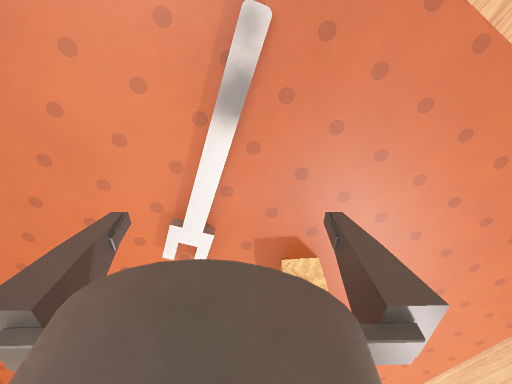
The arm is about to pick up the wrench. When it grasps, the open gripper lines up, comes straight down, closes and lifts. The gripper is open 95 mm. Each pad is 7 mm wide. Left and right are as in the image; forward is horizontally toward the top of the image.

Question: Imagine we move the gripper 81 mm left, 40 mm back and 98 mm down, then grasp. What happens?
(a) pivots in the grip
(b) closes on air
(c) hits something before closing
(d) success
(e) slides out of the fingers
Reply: c

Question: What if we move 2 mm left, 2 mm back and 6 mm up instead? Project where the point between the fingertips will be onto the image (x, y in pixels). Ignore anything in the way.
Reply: (222, 229)

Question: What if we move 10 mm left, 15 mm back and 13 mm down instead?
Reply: (212, 225)
